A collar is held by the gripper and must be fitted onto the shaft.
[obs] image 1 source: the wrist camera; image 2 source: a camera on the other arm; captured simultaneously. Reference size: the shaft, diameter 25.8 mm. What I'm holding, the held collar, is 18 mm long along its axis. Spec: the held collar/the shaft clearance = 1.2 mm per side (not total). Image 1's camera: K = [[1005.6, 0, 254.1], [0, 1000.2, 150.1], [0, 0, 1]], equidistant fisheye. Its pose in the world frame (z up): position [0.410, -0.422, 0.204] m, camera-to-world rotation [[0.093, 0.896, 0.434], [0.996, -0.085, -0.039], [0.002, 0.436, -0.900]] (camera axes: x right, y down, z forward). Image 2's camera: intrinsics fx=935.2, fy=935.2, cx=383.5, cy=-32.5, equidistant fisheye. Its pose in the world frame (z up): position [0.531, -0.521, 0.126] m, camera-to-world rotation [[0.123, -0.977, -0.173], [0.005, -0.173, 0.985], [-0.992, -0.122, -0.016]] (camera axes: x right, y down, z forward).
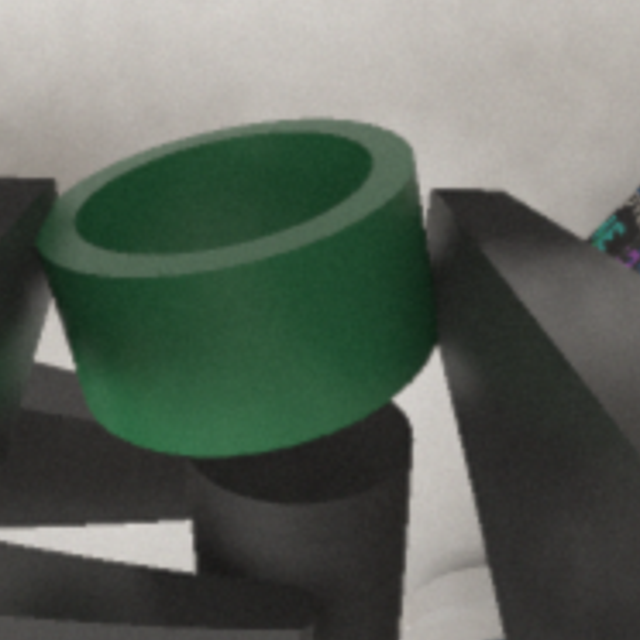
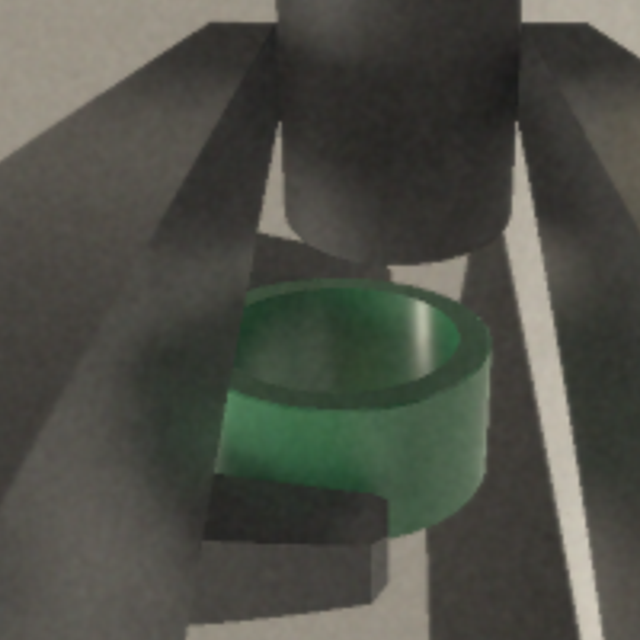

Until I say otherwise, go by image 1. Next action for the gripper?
Tilt the collar's rear end 9.8° right, pivoting on its leading end. Move the collar 3.8 mm right and 6.9 mm away from the camera. Then slide it straight on.
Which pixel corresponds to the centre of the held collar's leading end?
(260, 348)
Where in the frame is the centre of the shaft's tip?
(298, 433)
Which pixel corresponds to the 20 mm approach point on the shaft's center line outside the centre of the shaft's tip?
(296, 275)
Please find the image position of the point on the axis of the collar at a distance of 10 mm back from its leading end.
(239, 259)
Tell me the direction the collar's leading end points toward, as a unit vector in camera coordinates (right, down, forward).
[0.20, 0.93, 0.32]
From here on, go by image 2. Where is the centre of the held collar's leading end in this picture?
(338, 334)
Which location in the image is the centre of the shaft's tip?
(398, 206)
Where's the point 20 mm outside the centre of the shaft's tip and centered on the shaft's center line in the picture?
(397, 347)
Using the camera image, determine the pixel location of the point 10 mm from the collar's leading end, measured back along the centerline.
(339, 406)
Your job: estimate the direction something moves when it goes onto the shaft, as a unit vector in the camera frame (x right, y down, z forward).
[0.00, -0.97, -0.23]
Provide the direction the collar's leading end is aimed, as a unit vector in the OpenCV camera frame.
[0.00, -1.00, -0.07]
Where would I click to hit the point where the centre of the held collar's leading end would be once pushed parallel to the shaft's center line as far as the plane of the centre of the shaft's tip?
(335, 222)
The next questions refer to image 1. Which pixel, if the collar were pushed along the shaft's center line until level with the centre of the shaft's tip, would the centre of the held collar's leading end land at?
(264, 471)
